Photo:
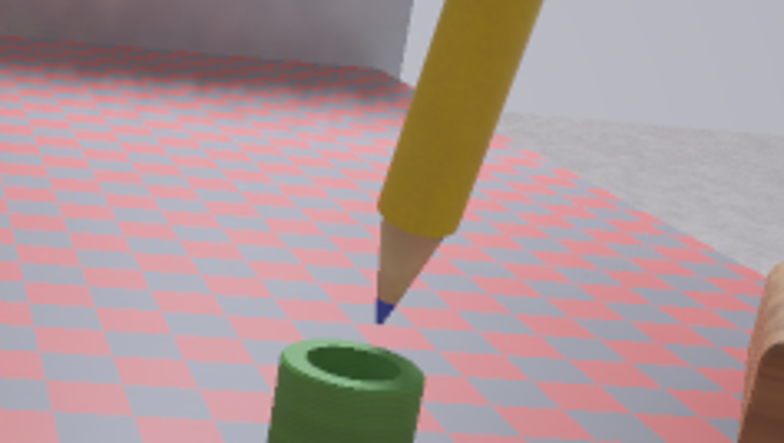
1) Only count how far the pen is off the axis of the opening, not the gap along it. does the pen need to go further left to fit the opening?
yes

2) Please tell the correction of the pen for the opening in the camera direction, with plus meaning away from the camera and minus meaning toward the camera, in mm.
-15 mm

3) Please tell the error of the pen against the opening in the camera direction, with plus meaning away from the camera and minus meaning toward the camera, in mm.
+15 mm

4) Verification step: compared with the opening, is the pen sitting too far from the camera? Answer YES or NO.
YES

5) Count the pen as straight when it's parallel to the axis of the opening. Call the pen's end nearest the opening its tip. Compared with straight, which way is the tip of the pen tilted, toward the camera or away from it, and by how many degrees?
Away from the camera, 15°

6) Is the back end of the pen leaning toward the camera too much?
Yes

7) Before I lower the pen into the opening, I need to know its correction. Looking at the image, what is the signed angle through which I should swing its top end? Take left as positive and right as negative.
8°
